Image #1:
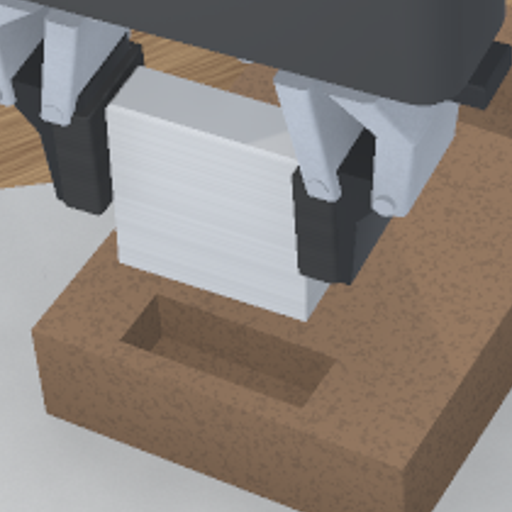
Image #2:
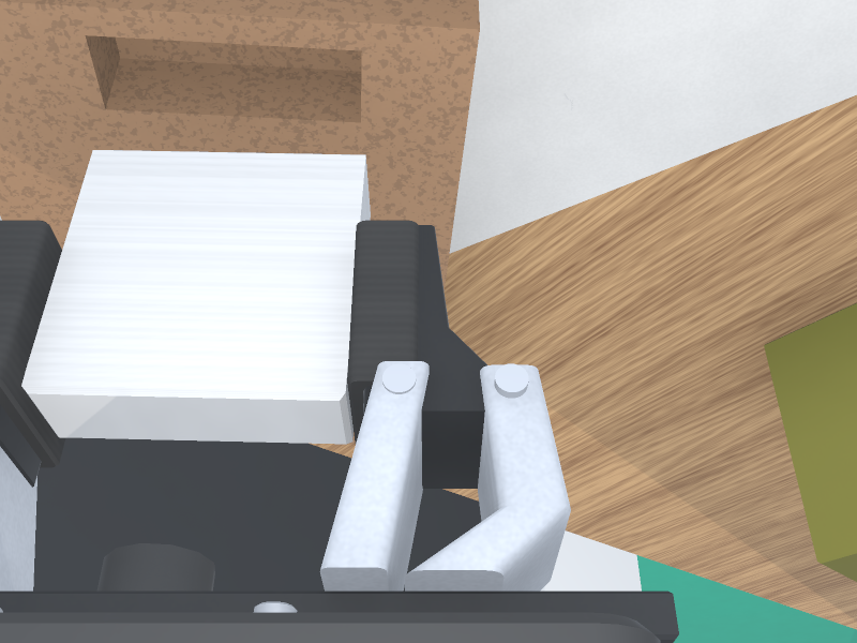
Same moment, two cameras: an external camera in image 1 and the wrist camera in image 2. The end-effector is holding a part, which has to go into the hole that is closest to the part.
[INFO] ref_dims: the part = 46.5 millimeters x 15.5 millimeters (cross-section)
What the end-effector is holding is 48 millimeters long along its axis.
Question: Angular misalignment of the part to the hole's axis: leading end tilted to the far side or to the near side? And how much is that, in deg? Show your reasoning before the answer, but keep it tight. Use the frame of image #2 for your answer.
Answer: If it were straight, the part would be seen about 47° from end-on
It's seen about 49° from end-on
Its rear end leans 49 - 47 = 2° to the far side, so its leading end points to the near side
So: near side, 2°
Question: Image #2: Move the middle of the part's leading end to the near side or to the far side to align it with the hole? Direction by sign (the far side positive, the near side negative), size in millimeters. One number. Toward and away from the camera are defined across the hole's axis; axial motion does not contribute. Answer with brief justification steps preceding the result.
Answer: Image #2: leading end at (237, 179), hole at (229, 81)
Image #1: leading end at (226, 272), hole at (227, 349)
Let g be the gap along the axis, d the offset away from image #2's camera, and s the offset to the right in image #2
s ≈ 4.3 mm
In image #2 it looks 16.3 mm out along the axis: 0.66 g + 0.75 d - 0.01 s = 16.3
In image #1 it looks 1.6 mm across the axis (right is positive): 0.73 d - 0.69 s = 1.6
Solving: g = 17.7 mm, d = 6.3 mm
So: -6.3
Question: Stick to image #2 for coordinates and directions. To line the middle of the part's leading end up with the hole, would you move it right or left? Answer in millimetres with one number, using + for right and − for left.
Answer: -4.3
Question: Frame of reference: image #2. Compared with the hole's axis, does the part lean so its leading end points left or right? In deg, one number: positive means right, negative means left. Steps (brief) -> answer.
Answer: Leading end at (237, 179)
30 mm back along its center line: (211, 320)
If it were straight, that would be at (215, 317)
The difference has a component of 3.2 px left
At about 6.44 px/mm, that's 3.2 / 6.44 = 0.5 mm
Its rear end leans asin(0.5 / 30) = 1° that way, so its leading end points right
So: 1
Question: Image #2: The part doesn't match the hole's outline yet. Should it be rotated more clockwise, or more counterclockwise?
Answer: It should be rotated more clockwise.
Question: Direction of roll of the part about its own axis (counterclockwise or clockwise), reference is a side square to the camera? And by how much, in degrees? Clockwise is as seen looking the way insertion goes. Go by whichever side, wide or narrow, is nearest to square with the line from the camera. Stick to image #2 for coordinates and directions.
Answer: counterclockwise, 16°
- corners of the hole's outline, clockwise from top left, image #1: (156, 293), (337, 359), (301, 408), (119, 340)
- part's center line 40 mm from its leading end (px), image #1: (220, 140)
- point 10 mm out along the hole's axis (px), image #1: (224, 319)
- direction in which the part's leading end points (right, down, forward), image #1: [-0.02, 0.69, 0.72]
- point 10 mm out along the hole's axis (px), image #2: (222, 119)
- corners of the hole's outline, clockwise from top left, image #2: (85, 35), (361, 51), (360, 122), (105, 109)
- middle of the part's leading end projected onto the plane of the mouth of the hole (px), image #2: (248, 111)
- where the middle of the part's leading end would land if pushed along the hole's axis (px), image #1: (232, 325)
